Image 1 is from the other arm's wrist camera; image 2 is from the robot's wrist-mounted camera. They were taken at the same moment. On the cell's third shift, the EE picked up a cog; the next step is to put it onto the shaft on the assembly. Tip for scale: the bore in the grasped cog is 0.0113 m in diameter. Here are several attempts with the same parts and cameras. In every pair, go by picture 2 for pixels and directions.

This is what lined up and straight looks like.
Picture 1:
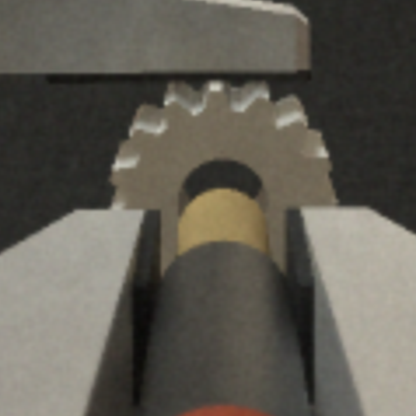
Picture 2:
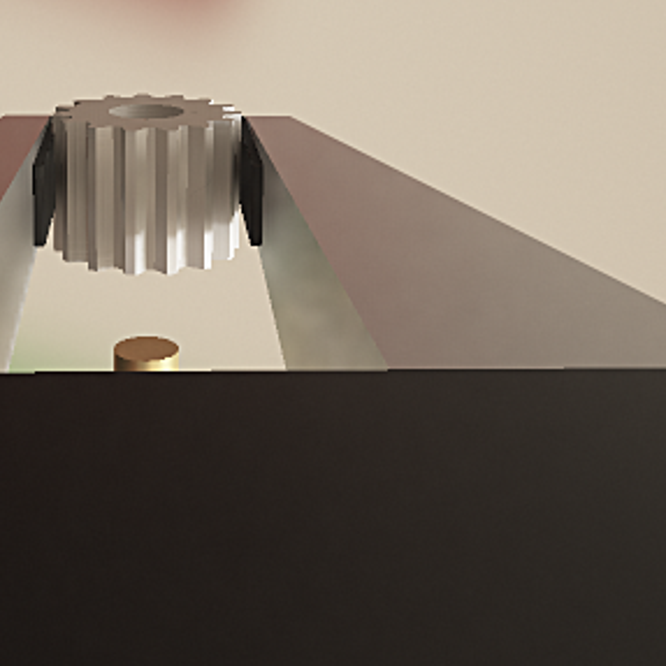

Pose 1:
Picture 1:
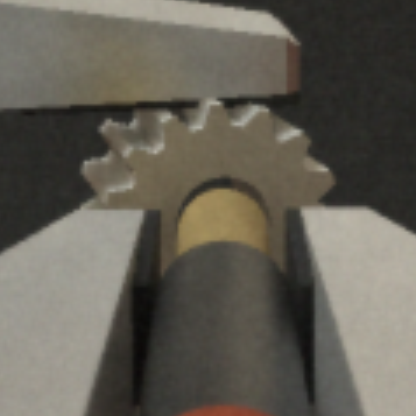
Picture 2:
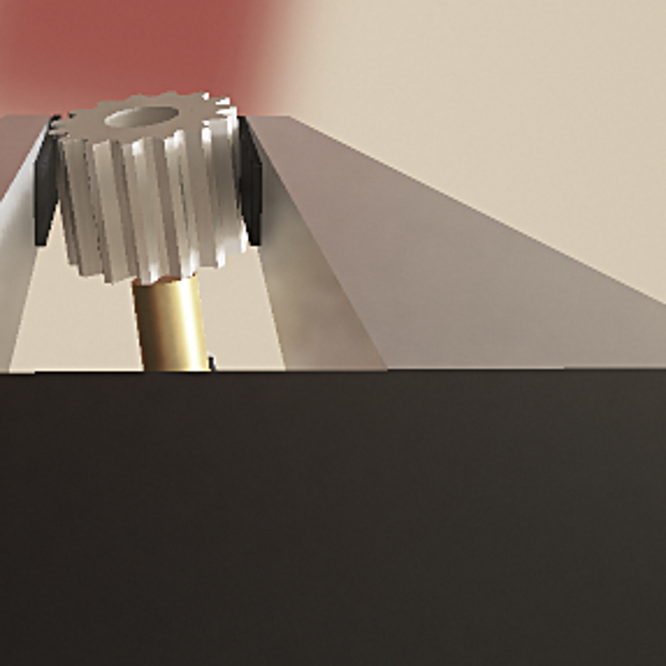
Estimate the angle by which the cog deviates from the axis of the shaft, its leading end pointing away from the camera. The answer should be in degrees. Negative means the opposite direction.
12

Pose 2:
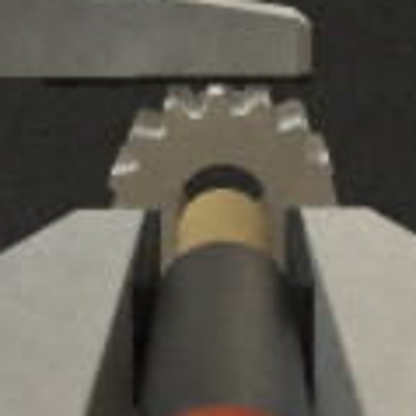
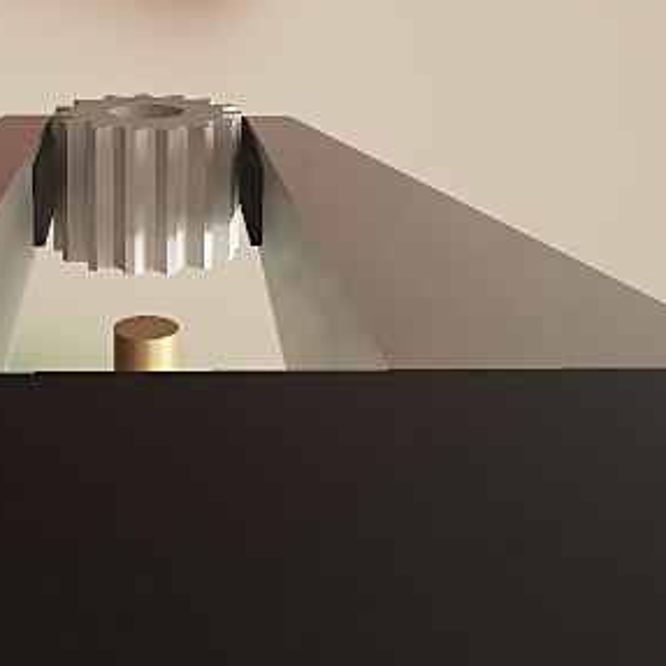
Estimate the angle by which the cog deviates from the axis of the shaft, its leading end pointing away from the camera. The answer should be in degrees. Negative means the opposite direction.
0
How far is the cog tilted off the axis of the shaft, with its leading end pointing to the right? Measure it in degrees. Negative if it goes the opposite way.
0

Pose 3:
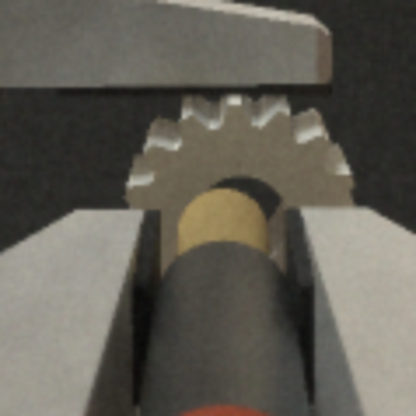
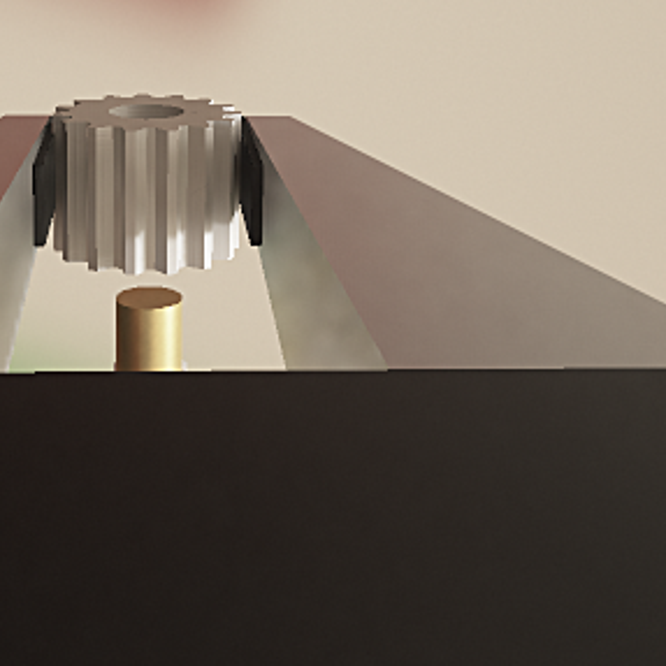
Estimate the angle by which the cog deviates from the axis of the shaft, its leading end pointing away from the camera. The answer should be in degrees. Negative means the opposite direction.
0
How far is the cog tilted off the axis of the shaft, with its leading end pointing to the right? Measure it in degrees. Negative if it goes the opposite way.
0

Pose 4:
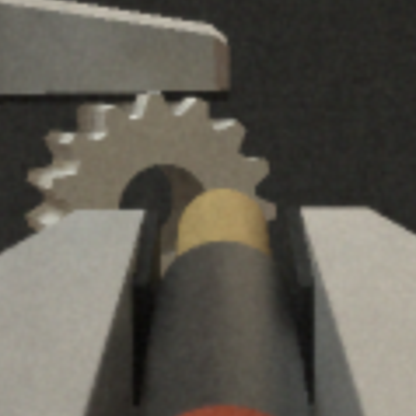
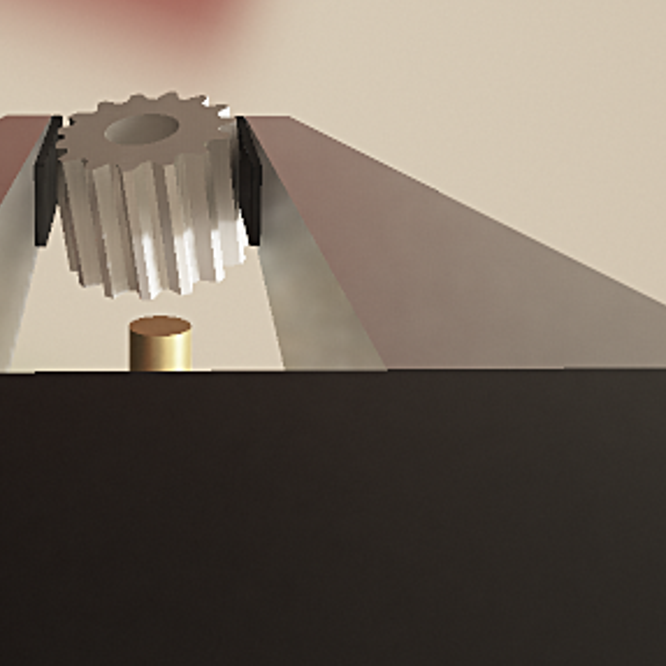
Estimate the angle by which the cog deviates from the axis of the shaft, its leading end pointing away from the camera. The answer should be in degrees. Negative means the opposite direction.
14
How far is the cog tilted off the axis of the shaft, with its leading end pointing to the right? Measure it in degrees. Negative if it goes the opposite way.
7

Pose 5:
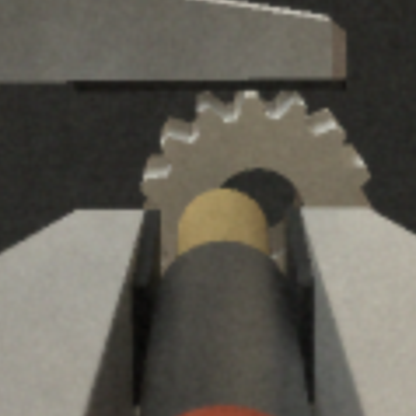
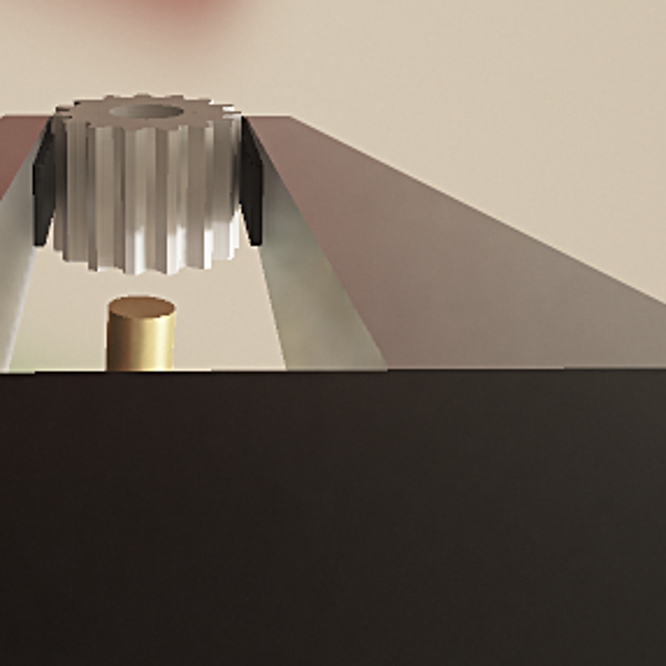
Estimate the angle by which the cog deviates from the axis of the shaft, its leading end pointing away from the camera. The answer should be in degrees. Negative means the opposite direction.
1
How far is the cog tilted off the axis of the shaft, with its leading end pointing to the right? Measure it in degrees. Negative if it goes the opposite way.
3
